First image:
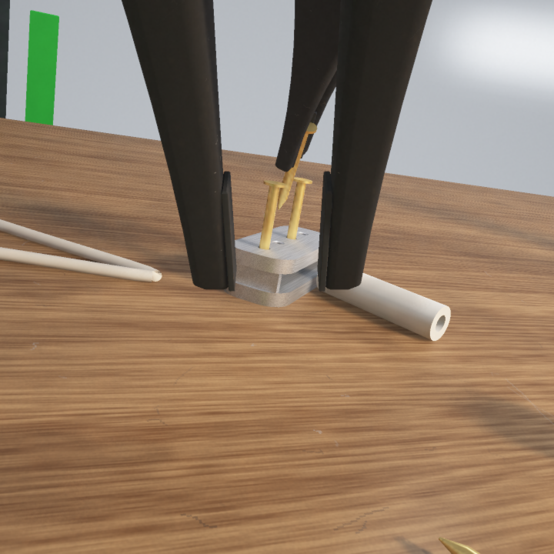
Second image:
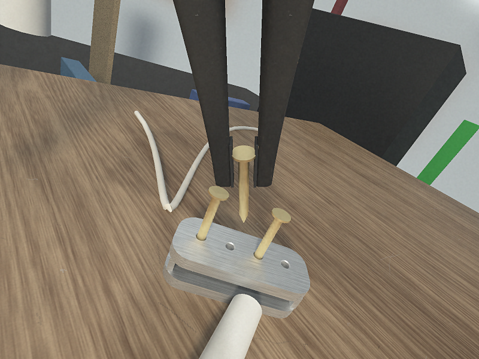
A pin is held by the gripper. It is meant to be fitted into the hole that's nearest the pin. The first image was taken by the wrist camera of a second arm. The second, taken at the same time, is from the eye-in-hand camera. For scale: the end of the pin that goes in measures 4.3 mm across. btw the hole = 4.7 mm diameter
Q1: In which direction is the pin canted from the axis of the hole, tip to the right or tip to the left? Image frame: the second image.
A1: right
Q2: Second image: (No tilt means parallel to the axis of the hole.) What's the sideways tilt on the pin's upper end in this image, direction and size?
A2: Left, 15.9°
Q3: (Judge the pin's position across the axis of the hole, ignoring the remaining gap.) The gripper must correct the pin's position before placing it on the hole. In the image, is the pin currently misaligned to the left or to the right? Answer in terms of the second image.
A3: To the right
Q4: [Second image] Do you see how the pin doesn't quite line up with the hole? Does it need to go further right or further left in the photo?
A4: It needs to go further left.
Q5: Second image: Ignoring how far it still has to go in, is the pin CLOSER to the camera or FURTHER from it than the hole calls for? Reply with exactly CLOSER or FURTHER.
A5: FURTHER
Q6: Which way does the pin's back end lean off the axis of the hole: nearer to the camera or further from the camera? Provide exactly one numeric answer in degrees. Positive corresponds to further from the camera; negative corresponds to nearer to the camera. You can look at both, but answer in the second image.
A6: -20.1
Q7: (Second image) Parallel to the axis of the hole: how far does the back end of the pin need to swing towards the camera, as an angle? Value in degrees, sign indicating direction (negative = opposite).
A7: -20.1
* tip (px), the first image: [278, 209]
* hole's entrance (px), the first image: [278, 242]
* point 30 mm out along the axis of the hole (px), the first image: [290, 175]
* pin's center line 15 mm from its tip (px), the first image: [287, 181]
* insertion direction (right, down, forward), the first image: [-0.17, 0.94, 0.28]
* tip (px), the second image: [243, 222]
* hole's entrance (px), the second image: [230, 246]
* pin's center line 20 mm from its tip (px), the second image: [243, 193]
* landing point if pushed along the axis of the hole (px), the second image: [233, 242]
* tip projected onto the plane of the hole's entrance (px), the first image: [273, 240]
